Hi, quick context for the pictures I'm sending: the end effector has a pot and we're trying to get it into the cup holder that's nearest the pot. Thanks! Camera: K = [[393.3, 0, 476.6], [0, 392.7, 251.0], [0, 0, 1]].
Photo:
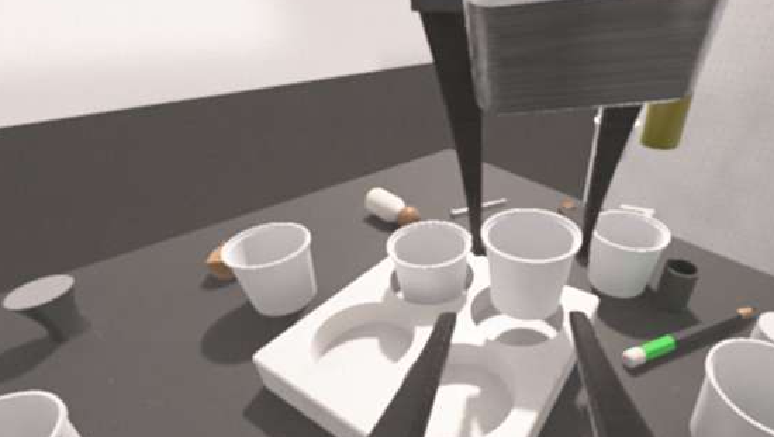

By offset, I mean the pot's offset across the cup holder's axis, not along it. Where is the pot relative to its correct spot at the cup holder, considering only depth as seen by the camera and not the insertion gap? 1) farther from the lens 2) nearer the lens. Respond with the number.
1
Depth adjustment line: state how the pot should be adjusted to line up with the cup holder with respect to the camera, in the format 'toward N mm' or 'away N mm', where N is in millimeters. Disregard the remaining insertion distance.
toward 3 mm
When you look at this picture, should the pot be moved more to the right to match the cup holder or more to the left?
left
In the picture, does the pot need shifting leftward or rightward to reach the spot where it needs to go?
It needs shifting leftward.
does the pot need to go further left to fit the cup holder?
yes
